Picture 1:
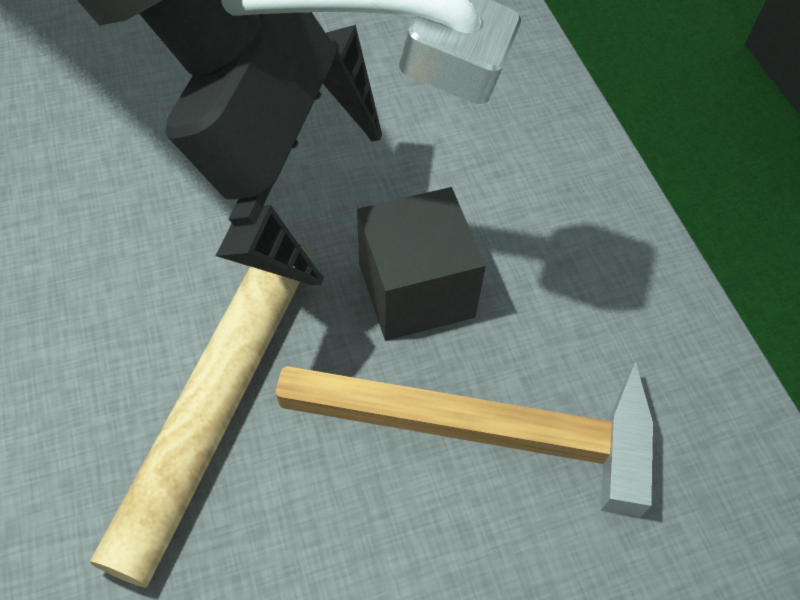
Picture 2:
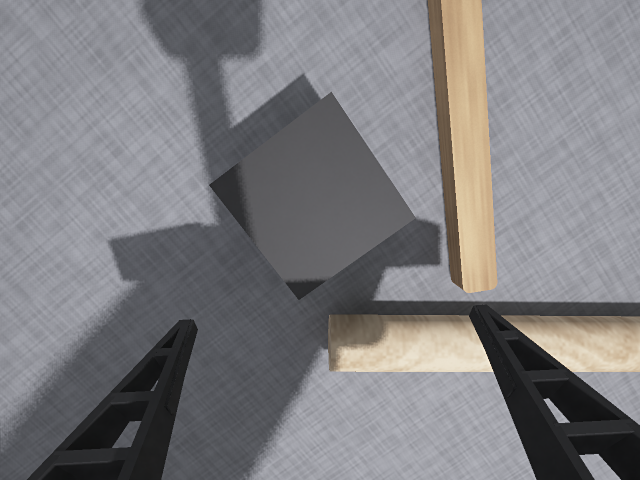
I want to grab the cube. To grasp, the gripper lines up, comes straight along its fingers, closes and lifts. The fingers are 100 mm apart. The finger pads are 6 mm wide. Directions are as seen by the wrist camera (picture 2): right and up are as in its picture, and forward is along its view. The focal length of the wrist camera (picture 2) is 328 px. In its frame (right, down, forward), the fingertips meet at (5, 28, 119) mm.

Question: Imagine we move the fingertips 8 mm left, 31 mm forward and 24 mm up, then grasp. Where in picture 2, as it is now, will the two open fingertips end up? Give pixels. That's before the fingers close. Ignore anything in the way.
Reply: (204, 252) and (422, 242)

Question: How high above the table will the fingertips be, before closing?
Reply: 45 mm

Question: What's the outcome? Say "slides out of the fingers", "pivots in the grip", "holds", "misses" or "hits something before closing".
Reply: slides out of the fingers

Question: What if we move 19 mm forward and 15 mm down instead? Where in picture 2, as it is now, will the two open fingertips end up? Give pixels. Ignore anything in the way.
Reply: (212, 348) and (450, 336)

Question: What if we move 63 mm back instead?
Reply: (53, 421) and (638, 389)

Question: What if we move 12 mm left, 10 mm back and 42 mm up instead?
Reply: (148, 205) and (447, 192)

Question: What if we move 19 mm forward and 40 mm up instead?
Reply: (213, 217) and (450, 206)
